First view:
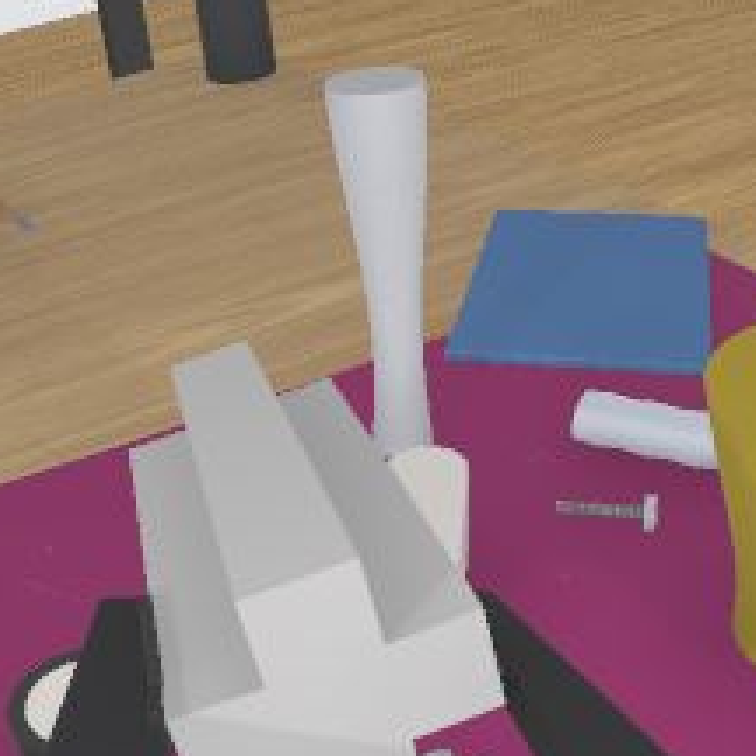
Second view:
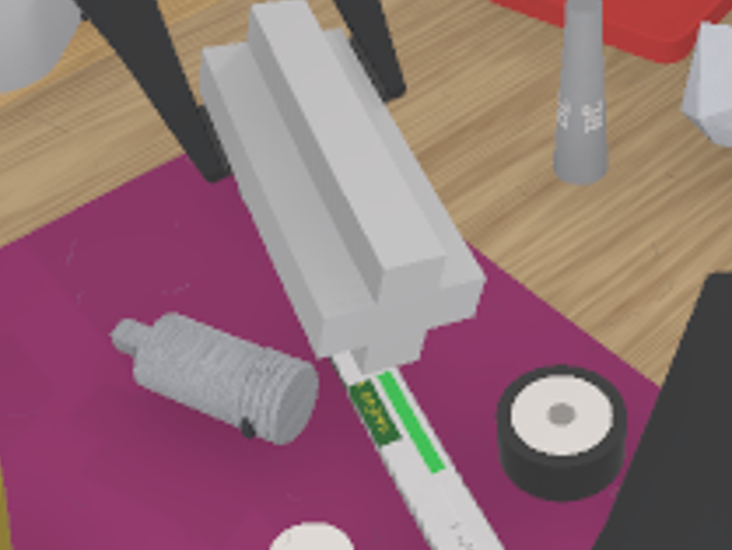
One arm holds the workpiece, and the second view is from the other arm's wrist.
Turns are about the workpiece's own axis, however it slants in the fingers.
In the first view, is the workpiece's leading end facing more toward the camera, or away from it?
Away
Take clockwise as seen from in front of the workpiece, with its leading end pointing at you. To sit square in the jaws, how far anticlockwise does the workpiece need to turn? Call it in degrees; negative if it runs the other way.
21
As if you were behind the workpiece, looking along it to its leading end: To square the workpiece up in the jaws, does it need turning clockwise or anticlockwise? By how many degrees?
21 deg clockwise
